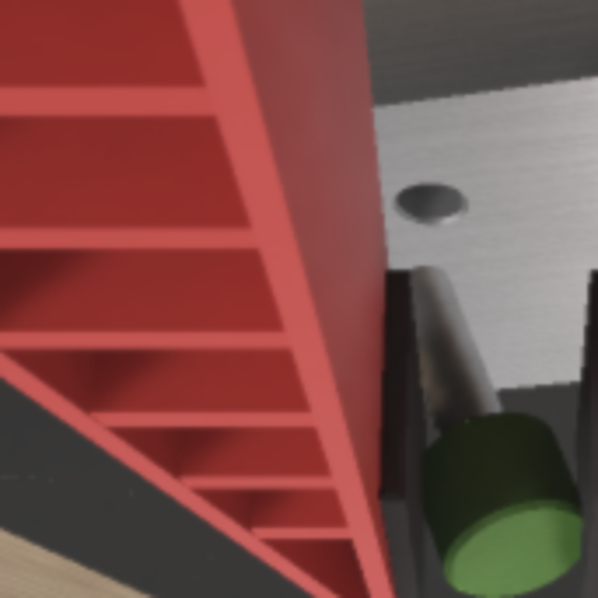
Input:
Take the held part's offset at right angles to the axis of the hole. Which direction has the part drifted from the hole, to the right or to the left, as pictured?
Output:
It has drifted to the left.

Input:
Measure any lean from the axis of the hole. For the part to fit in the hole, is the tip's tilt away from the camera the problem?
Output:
Yes

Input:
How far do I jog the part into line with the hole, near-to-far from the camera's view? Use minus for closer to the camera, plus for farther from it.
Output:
+9.3 mm

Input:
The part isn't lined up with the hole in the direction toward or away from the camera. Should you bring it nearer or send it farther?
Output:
Farther

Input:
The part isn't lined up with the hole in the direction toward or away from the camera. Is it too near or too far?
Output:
Too near

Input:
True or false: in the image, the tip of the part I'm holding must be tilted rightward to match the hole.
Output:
True
